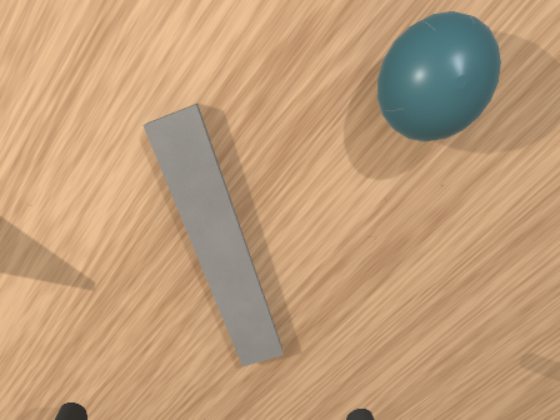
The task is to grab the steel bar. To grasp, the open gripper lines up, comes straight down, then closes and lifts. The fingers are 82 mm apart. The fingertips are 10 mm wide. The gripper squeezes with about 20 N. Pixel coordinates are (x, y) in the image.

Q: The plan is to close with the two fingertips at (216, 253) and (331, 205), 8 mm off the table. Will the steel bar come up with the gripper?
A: No.
